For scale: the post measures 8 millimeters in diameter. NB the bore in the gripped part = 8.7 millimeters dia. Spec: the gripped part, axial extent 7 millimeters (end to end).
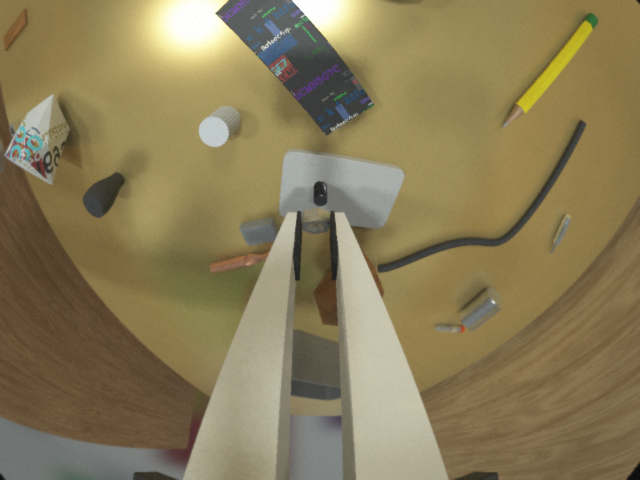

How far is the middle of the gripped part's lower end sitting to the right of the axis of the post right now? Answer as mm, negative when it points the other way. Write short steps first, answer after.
Leading end at (315, 215), post at (320, 200)
Gap along the axis ≈ 17.1 mm
Pushed straight on, it lands at (315, 195)
Its miss has a component of 4.8 px to the left
Scale that way ≈ 1.84 px/mm
Offset = 4.8 / 1.84 = 2.6 mm
Answer: -2.6

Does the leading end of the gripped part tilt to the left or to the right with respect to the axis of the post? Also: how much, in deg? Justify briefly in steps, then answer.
Leading end at (315, 215)
10 mm back along its center line: (315, 233)
If it were straight, that would be at (315, 228)
The difference has a component of 0.1 px to the right
At about 2.17 px/mm, that's 0.1 / 2.17 = 0.0 mm
Its rear end leans asin(0.0 / 10) = 0° that way
Answer: 0°

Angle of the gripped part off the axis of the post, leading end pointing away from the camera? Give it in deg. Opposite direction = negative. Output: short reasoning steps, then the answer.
Leading end at (315, 215)
10 mm back along its center line: (315, 233)
If it were straight, that would be at (315, 228)
The difference has a component of 5.9 px further from the camera
At about 1.61 px/mm, that's 5.9 / 1.61 = 3.7 mm
Its rear end leans asin(3.7 / 10) = 22° that way, so its leading end points nearer to the camera
Answer: -22

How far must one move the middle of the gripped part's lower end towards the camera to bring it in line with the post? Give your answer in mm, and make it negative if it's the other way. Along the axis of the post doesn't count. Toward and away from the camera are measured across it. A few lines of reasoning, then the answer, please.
Leading end at (315, 215), post at (320, 200)
Gap along the axis ≈ 17.1 mm
Pushed straight on, it lands at (315, 195)
Its miss has a component of 5.5 px nearer to the camera
Scale that way ≈ 1.51 px/mm
Offset = 5.5 / 1.51 = 3.6 mm
Answer: -3.6
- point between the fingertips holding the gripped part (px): (315, 222)
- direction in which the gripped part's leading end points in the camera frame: [-0.01, -0.90, 0.44]
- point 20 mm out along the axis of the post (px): (321, 224)
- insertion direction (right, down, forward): [0.00, -0.68, 0.74]
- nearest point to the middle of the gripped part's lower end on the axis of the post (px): (321, 220)
